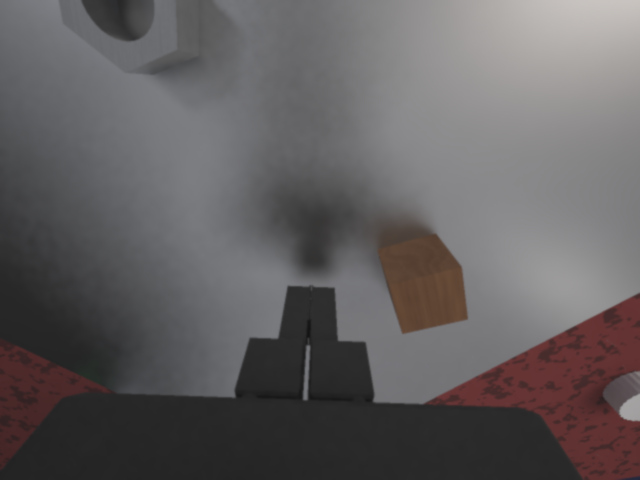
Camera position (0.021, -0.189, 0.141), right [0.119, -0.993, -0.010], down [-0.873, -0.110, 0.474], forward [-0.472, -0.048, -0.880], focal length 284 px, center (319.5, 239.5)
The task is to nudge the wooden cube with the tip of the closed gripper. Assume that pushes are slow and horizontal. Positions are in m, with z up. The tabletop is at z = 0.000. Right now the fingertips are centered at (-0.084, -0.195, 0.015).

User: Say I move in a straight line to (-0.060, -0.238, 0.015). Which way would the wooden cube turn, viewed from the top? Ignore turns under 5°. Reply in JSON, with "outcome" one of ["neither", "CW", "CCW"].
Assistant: {"outcome": "CW"}
